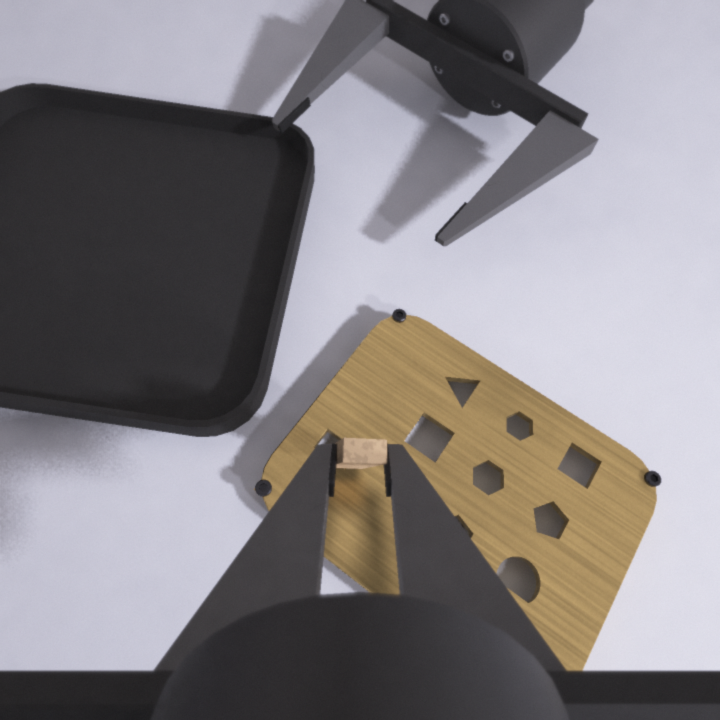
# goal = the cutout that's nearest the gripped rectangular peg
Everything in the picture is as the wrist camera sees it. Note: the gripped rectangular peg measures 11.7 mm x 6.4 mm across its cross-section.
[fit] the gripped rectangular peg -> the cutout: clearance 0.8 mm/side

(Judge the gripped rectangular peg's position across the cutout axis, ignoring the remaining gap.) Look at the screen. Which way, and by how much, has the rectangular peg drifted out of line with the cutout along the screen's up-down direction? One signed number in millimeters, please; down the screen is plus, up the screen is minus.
+6.1 mm
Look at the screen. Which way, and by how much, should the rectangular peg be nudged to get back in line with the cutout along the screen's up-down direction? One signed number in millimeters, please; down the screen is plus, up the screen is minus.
-6.1 mm
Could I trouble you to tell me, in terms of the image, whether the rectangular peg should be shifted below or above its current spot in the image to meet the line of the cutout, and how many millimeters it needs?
Above, 6.1 mm
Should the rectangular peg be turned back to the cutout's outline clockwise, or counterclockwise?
clockwise
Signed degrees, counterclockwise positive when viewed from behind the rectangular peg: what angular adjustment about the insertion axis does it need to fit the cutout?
-35
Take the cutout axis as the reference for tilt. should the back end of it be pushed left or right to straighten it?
left
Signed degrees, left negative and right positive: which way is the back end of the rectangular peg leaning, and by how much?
+7°
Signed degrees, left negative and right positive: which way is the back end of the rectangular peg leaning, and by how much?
+7°
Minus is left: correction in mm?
-3.0 mm
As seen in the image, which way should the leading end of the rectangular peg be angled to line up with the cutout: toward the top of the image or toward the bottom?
bottom
